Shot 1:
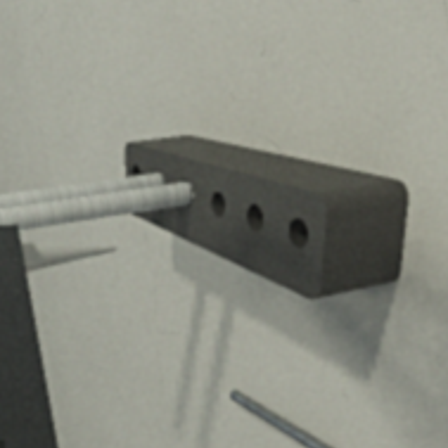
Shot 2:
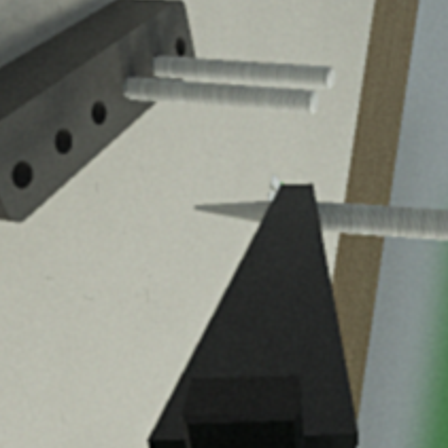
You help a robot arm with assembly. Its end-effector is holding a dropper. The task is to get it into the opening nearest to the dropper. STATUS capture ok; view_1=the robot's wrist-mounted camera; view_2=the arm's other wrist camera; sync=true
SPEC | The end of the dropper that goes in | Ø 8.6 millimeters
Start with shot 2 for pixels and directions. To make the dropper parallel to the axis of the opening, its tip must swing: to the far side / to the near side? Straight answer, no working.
Far side
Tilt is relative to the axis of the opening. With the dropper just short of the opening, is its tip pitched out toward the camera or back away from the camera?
Out toward the camera
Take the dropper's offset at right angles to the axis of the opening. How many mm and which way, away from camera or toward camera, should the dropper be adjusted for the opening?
3.4 mm toward the camera.
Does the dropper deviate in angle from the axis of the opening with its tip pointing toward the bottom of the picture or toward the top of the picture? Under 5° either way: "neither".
neither
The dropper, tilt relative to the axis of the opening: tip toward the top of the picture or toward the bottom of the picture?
Down
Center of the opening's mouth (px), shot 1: [298, 233]
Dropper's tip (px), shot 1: [115, 248]
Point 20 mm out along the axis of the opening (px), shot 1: [241, 243]
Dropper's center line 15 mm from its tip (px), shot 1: [63, 253]
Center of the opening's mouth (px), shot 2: [22, 174]
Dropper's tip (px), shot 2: [194, 207]
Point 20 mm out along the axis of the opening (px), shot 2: [75, 181]
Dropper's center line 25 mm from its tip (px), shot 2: [274, 213]
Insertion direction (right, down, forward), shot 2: [-0.96, -0.12, 0.24]
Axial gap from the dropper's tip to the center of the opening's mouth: 60.3 mm
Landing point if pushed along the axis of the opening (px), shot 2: [29, 186]
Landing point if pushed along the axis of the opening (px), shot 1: [298, 217]
